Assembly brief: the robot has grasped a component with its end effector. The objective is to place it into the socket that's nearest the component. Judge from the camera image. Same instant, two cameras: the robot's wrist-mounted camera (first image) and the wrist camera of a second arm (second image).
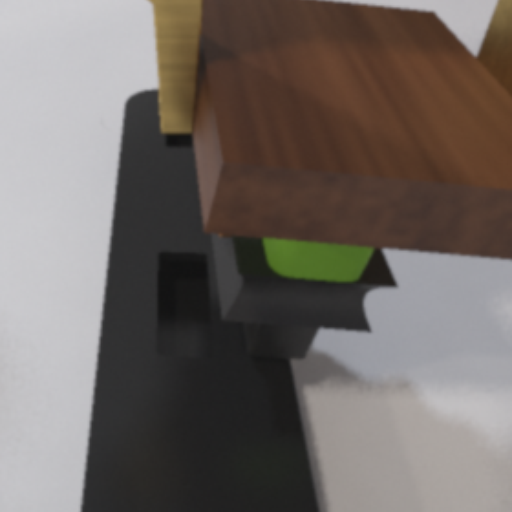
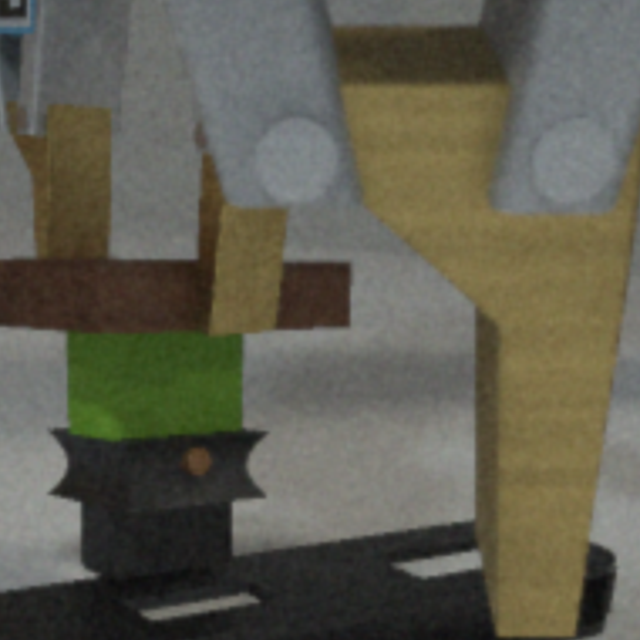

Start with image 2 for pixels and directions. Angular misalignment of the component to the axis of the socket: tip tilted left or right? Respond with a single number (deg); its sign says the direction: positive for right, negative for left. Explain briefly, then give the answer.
Tip at [158, 566]
50 mm back along its center line: [155, 318]
If it were straight, that would be at [166, 320]
The difference has a component of 11.3 px left
At about 5.1 px/mm, that's 11.3 / 5.1 = 2.2 mm
Its upper end leans asin(2.2 / 50) = 3° that way, so its tip points right
Answer: 3
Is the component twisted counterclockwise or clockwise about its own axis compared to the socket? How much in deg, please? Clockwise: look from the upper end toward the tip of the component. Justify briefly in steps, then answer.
Across its tip, its midline runs from [98, 574] to [214, 558]
Matched to the socket, that would run from [97, 574] to [215, 559]
So it's rolled about 2° counterclockwise
Answer: 2° counterclockwise
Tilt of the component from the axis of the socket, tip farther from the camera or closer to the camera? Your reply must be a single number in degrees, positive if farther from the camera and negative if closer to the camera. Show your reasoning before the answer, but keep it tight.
If it were straight, the component would be seen about 73° from end-on
It's seen about 79° from end-on
Its upper end leans 79 - 73 = 6° farther from the camera, so its tip points closer to the camera
Answer: -6
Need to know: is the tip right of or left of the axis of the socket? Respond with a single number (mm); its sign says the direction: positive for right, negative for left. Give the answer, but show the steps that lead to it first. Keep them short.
Tip at [158, 566], socket at [202, 599]
Gap along the axis ≈ 1.5 mm
Pushed straight in, it lands at [158, 573]
Its miss has a component of 45.3 px left
Scale that way ≈ 4.92 px/mm
Offset = 45.3 / 4.92 = 9.2 mm
Answer: -9.2
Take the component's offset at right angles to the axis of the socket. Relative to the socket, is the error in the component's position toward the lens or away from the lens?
Away from the lens
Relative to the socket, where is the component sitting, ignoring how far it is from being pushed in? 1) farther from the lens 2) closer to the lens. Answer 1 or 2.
1
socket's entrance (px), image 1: [184, 299]
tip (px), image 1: [264, 302]
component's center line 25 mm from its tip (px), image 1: [294, 223]
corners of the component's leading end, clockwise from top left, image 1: [231, 253], [277, 257], [302, 360], [248, 355]
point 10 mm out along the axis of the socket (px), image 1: [186, 270]
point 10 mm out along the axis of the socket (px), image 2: [204, 551]
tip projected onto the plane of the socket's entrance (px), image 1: [263, 306]
